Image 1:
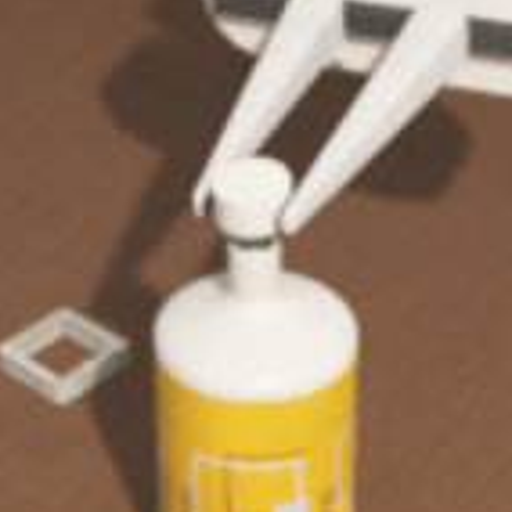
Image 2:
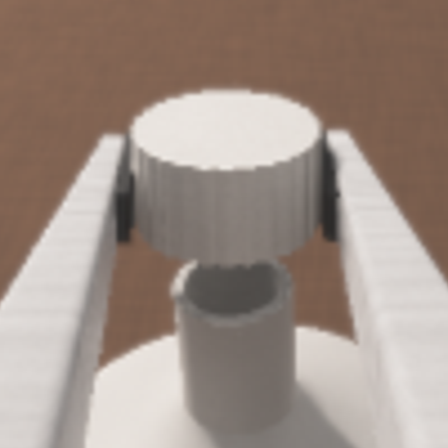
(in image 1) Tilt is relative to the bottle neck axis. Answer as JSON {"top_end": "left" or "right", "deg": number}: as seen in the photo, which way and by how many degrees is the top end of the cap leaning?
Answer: {"top_end": "left", "deg": 4}

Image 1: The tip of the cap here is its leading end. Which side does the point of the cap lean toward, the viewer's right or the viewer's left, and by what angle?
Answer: The viewer's right, 4°

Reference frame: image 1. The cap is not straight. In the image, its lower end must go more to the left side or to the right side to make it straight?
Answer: left

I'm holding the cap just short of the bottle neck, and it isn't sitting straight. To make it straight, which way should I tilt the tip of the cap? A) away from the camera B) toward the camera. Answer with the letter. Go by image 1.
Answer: B

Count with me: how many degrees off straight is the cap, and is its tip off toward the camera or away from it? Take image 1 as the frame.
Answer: 4 degrees, away from the camera.
